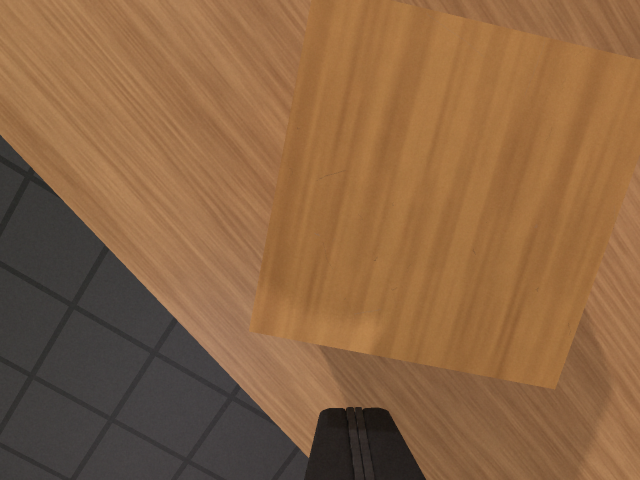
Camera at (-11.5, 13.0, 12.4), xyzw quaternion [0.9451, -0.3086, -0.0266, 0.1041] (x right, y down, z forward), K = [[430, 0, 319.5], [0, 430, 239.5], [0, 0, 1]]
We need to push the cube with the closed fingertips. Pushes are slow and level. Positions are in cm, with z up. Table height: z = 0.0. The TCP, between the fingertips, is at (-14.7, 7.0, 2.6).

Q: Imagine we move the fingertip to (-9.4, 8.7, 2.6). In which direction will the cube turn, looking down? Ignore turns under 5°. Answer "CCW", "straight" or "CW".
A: CCW

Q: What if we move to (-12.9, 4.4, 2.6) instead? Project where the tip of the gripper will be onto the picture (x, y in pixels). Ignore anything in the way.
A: (462, 448)

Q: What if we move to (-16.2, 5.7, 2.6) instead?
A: (332, 478)

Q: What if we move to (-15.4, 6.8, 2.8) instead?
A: (333, 439)
